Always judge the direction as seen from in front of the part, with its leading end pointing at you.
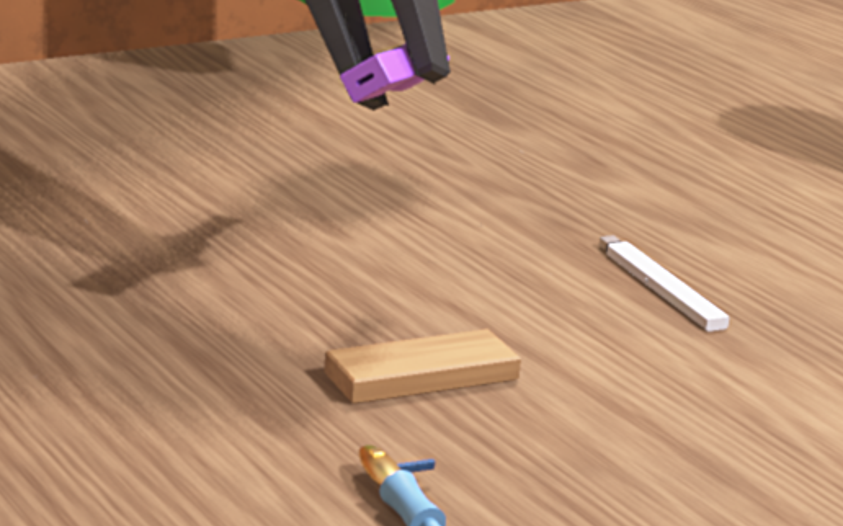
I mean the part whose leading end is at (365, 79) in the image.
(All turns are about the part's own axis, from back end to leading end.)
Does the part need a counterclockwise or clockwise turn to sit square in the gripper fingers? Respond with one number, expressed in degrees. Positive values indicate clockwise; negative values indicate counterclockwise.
4
